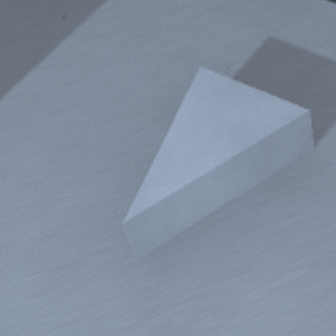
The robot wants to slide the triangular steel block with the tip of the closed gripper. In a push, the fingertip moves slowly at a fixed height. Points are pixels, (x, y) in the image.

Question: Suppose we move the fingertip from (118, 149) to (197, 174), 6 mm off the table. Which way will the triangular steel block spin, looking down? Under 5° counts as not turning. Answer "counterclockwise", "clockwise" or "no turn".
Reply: counterclockwise

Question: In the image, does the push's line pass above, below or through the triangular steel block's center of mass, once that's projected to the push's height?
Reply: Below it

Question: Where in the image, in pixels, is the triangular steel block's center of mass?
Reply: (218, 148)

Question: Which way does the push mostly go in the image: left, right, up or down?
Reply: right
